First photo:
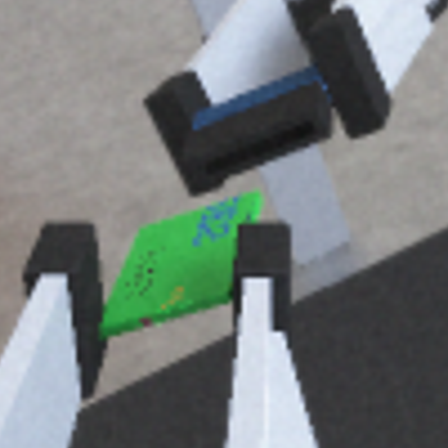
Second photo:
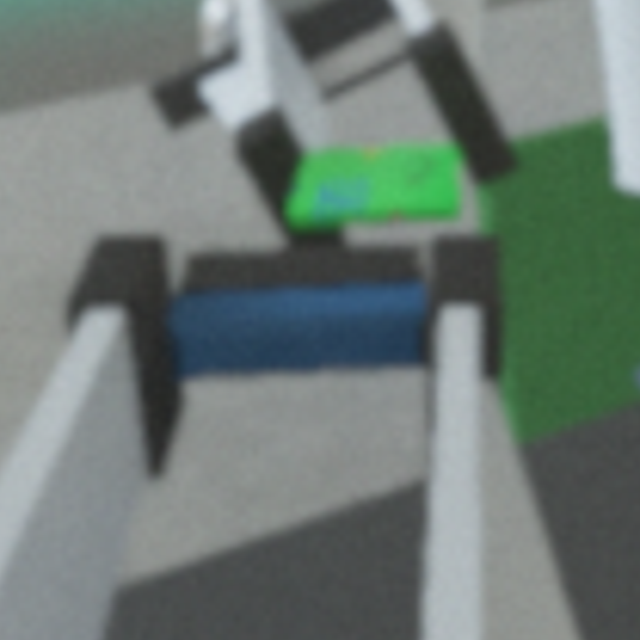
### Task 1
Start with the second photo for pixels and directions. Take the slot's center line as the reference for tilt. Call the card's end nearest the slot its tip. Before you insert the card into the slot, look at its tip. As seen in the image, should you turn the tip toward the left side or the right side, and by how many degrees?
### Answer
The right side, 4 degrees

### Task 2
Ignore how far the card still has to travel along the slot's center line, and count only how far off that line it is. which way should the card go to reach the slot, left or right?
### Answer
left

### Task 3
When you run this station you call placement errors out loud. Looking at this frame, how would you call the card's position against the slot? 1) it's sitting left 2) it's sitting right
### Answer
2
